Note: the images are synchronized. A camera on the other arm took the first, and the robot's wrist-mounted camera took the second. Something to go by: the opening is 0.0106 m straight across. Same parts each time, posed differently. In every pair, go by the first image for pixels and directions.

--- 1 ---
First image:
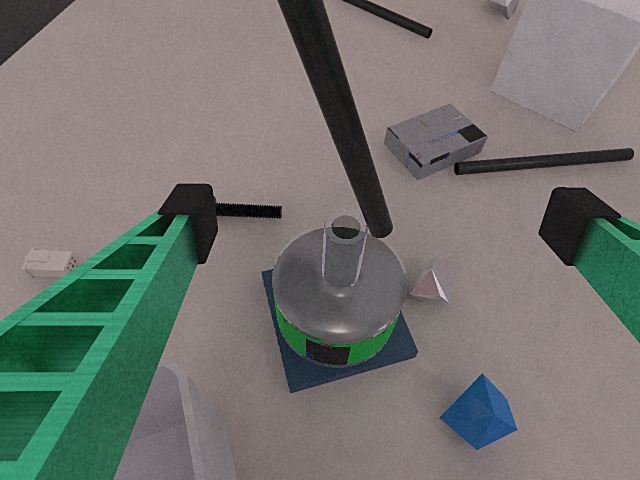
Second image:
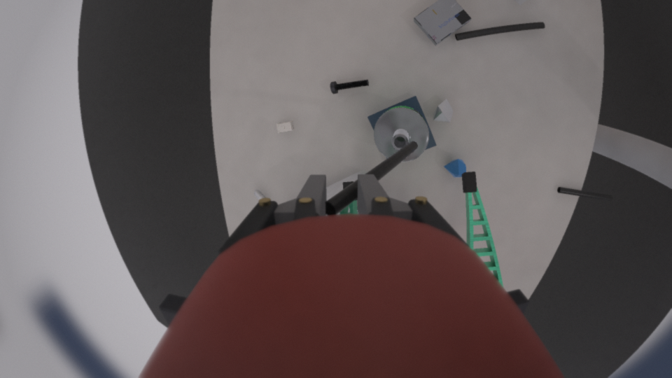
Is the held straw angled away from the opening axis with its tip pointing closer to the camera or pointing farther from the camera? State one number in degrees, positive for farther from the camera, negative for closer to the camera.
+5
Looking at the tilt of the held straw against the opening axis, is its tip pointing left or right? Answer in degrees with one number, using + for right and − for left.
+19
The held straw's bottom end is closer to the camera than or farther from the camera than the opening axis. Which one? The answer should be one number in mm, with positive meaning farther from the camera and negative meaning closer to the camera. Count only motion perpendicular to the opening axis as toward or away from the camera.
-0.9
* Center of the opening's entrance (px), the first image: (346, 227)

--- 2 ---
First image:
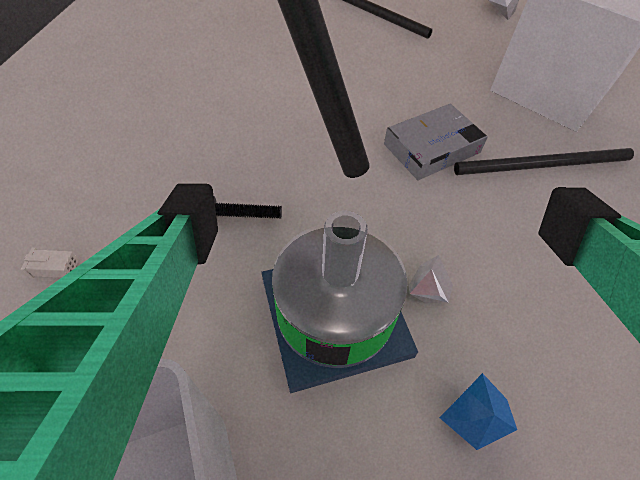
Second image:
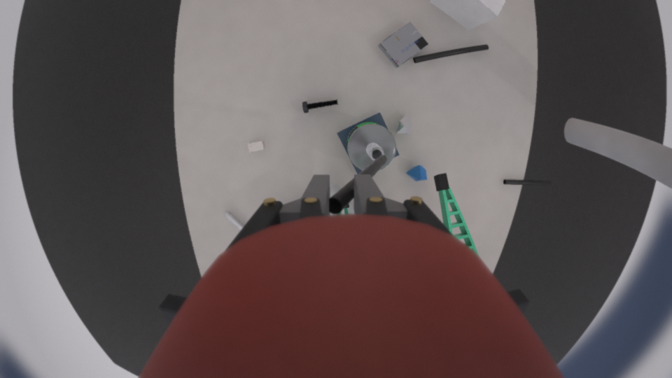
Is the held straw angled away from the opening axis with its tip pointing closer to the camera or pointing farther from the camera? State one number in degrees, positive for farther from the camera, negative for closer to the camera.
-2
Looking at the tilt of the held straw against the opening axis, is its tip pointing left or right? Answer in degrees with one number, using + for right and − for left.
+20
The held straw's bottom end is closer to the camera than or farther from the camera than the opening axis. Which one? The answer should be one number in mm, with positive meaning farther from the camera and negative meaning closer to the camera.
+1.1
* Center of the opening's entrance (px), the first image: (346, 227)

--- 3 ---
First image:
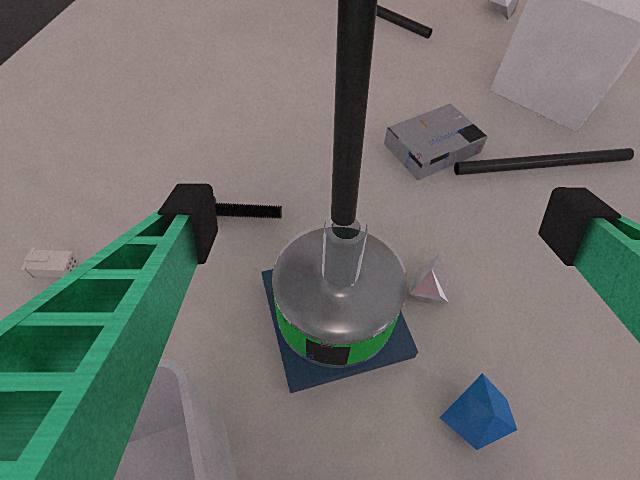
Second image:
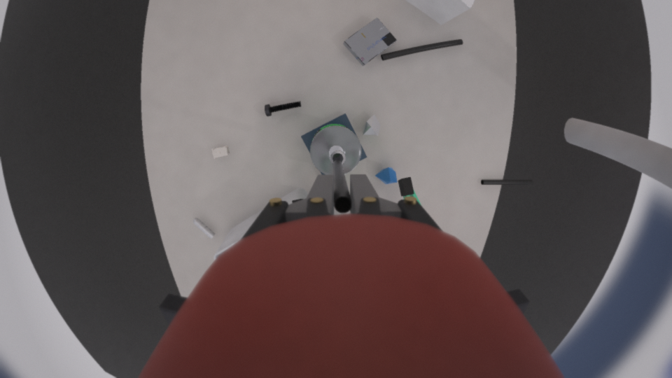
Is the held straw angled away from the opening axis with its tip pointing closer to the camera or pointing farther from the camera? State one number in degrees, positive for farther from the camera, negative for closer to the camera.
-5
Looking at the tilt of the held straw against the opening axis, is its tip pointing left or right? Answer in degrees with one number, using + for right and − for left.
+2
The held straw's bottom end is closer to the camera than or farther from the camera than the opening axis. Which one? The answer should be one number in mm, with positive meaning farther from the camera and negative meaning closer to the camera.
-3.5
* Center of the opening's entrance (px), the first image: (346, 227)

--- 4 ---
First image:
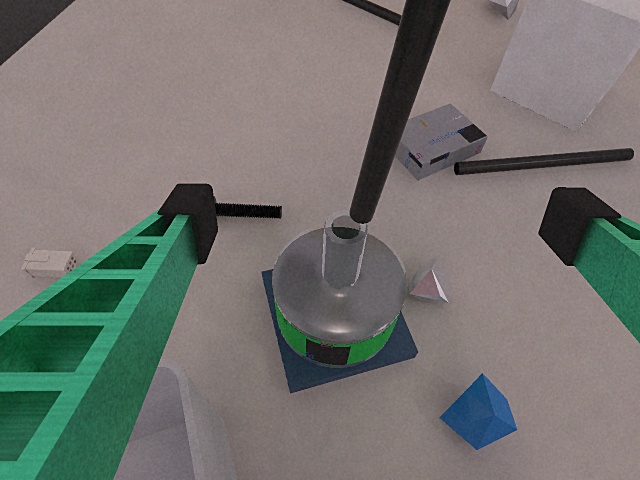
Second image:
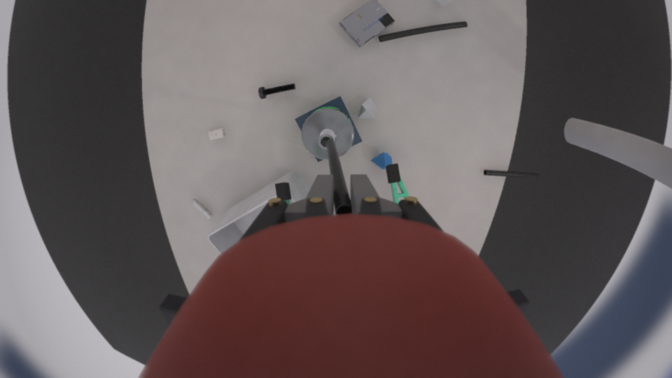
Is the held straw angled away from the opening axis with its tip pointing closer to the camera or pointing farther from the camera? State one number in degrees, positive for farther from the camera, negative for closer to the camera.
+3
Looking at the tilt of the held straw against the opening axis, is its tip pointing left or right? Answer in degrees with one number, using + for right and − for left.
-5
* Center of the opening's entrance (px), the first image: (346, 227)

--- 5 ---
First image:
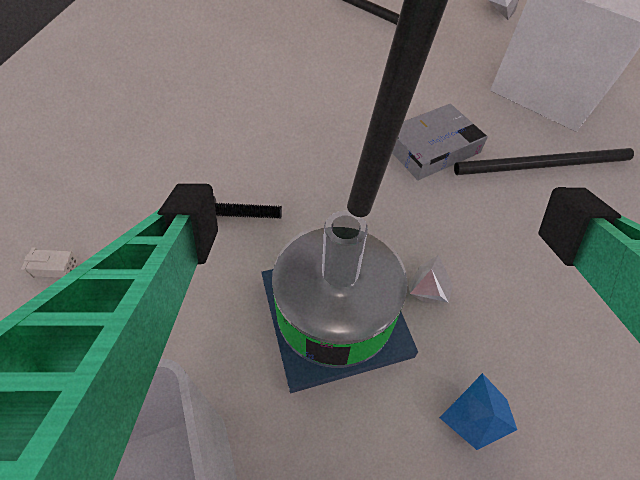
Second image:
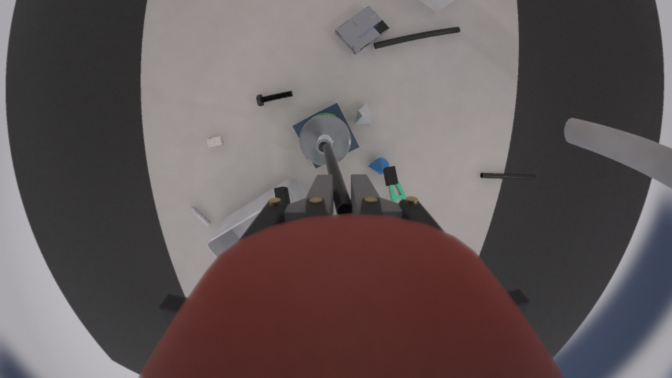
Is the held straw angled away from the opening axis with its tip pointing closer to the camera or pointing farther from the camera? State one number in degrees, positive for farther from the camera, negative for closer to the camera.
+3
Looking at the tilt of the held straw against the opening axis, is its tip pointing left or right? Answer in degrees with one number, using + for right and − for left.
-5
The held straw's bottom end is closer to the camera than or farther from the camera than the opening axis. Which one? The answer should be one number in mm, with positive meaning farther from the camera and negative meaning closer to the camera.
+1.3
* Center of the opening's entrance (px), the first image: (346, 227)
